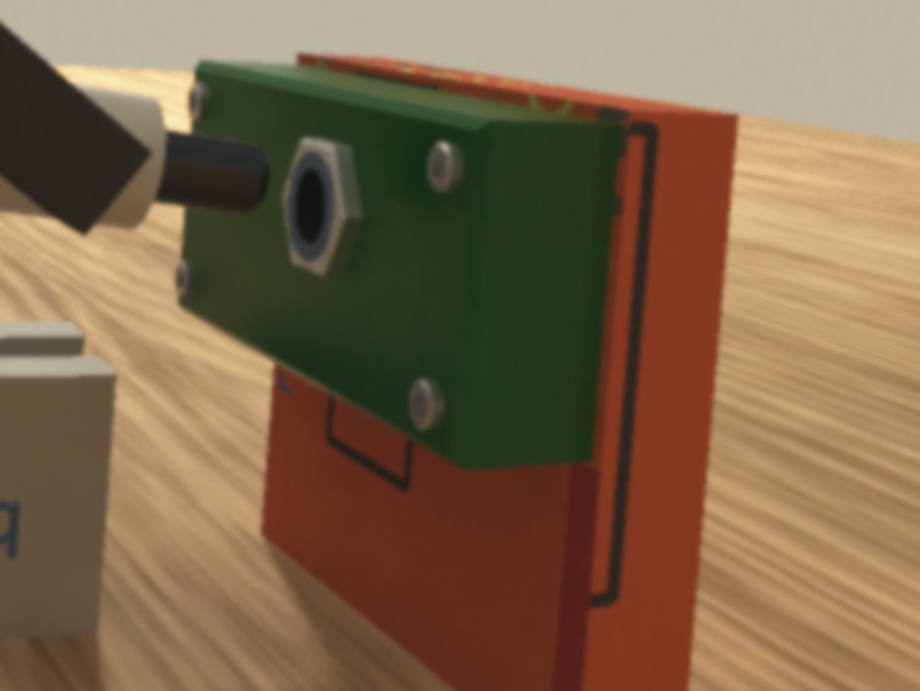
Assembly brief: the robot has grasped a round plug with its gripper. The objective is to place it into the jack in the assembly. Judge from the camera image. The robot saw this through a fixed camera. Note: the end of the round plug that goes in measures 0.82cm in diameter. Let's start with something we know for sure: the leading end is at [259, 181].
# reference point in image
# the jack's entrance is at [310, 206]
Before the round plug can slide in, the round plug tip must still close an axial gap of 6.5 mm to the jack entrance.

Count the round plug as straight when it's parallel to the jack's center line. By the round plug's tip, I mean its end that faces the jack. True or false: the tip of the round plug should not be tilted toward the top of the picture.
False
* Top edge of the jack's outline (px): [311, 168]
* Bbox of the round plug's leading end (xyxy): [248, 156, 269, 206]
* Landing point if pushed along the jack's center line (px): [311, 182]
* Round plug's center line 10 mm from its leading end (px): [175, 168]
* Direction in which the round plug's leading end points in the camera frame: [0.86, 0.18, 0.47]
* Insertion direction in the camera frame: [0.87, 0.05, 0.49]
